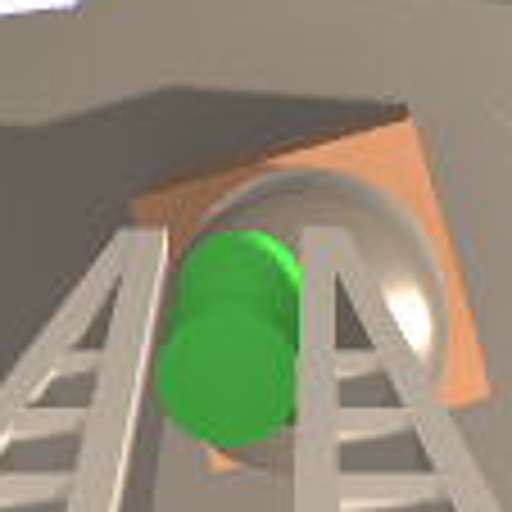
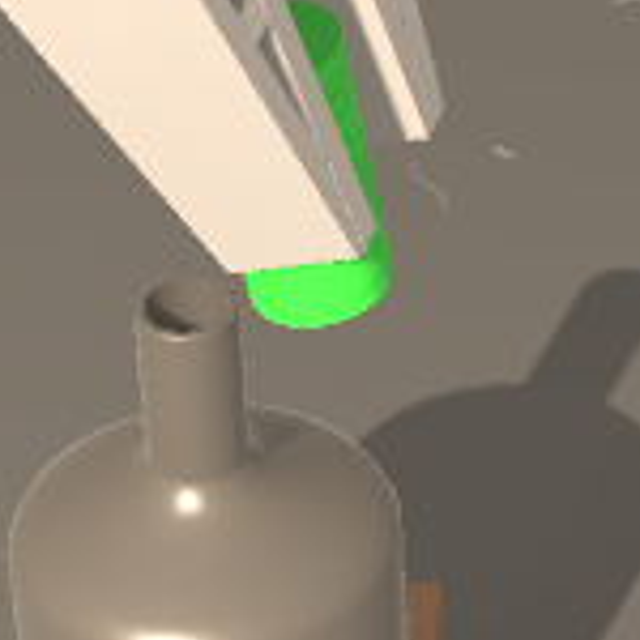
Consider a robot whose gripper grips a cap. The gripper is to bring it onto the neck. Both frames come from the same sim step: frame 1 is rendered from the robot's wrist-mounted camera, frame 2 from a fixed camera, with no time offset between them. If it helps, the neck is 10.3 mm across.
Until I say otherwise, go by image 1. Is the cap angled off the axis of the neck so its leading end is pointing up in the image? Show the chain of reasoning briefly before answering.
Leading end at (240, 288)
20 mm back along its center line: (232, 347)
If it were straight, that would be at (221, 325)
The difference has a component of 22.3 px down in the image
At about 9.52 px/mm, that's 22.3 / 9.52 = 2.3 mm
Its back end leans asin(2.3 / 20) = 7° that way, so its leading end points up in the image
=> yes

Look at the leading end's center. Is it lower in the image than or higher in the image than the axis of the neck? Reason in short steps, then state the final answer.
Leading end at (240, 288), neck at (285, 389)
Gap along the axis ≈ 1.8 mm
Pushed straight on, it lands at (241, 286)
Its miss has a component of 103.3 px up in the image
Scale that way ≈ 8.43 px/mm
Offset = 103.3 / 8.43 = 12.3 mm
=> higher

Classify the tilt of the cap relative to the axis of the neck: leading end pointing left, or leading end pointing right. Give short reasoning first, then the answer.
Leading end at (240, 288)
20 mm back along its center line: (232, 347)
If it were straight, that would be at (221, 325)
The difference has a component of 10.2 px right
At about 9.69 px/mm, that's 10.2 / 9.69 = 1.1 mm
Its back end leans asin(1.1 / 20) = 3° that way, so its leading end points left
=> left

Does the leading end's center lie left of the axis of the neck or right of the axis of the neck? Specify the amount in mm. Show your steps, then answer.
Leading end at (240, 288), neck at (285, 389)
Gap along the axis ≈ 1.8 mm
Pushed straight on, it lands at (241, 286)
Its miss has a component of 43.3 px left
Scale that way ≈ 8.59 px/mm
Offset = 43.3 / 8.59 = 5.0 mm
=> left, 5.0 mm
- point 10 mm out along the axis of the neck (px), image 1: (279, 411)
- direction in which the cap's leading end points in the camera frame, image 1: [-0.01, -0.26, 0.97]
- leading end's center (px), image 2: (321, 283)
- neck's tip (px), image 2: (186, 305)
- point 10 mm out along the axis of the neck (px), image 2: (179, 224)
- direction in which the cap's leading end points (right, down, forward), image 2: [0.09, 0.80, 0.60]
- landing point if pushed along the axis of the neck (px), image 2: (322, 297)
